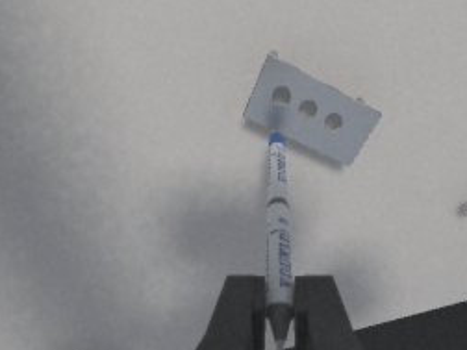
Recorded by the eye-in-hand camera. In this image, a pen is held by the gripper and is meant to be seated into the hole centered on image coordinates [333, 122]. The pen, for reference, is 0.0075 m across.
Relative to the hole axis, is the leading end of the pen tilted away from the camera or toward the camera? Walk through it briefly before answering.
Leading end at [276, 140]
50 mm back along its center line: [277, 180]
If it were straight, that would be at [279, 192]
The difference has a component of 11.7 px toward the camera
At about 2.24 px/mm, that's 11.7 / 2.24 = 5.2 mm
Its tail end leans asin(5.2 / 50) = 6° that way, so its leading end points away from the camera
=> Away
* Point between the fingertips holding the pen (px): [279, 296]
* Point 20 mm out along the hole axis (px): [338, 139]
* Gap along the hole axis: 9.9 mm
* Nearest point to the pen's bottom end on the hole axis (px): [335, 130]
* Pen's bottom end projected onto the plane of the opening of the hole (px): [276, 131]
